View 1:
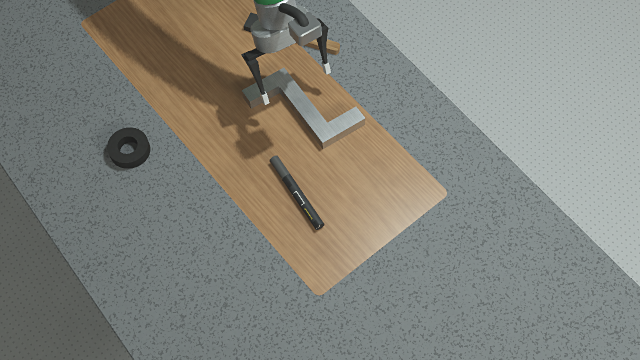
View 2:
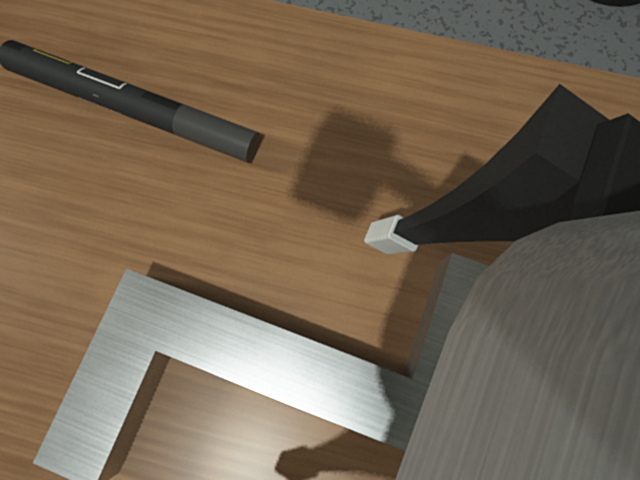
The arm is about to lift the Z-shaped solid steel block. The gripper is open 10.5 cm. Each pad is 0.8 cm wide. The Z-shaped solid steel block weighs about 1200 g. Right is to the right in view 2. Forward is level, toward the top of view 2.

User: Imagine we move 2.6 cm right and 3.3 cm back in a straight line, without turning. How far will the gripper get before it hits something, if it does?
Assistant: All the way
